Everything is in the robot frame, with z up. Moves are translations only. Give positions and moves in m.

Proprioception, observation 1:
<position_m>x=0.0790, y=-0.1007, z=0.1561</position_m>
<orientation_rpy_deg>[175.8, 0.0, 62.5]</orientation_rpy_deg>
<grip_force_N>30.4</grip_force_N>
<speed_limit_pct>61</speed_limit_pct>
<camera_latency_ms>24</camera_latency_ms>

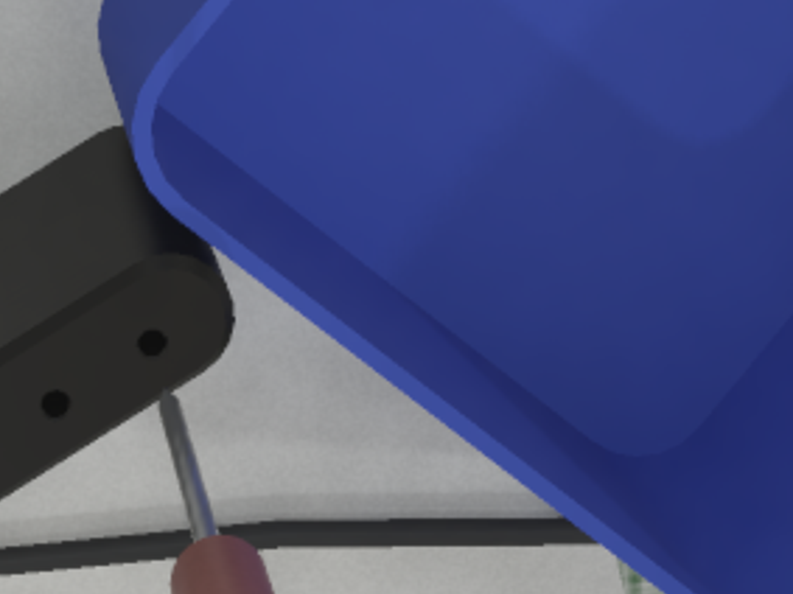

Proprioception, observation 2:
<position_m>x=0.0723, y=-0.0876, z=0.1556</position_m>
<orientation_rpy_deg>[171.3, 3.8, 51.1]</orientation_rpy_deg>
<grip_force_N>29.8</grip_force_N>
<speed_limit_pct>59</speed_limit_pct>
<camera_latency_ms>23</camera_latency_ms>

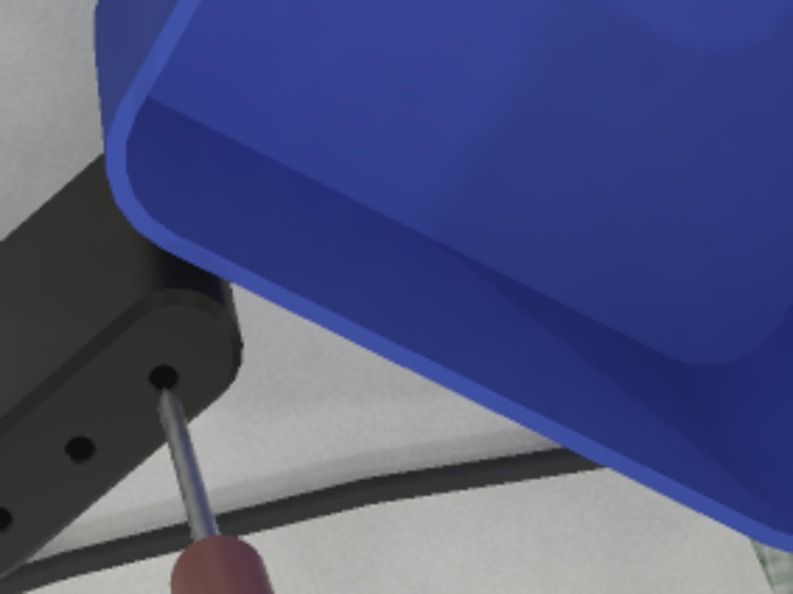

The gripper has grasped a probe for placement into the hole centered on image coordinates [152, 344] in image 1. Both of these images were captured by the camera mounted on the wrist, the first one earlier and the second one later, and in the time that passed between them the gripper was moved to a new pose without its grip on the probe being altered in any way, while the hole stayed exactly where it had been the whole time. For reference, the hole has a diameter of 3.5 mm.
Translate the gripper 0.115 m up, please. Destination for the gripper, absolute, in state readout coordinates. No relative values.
x=0.0723, y=-0.0876, z=0.2706

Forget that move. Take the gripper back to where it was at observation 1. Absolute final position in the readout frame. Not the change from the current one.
x=0.0790, y=-0.1007, z=0.1561

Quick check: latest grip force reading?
29.8 N
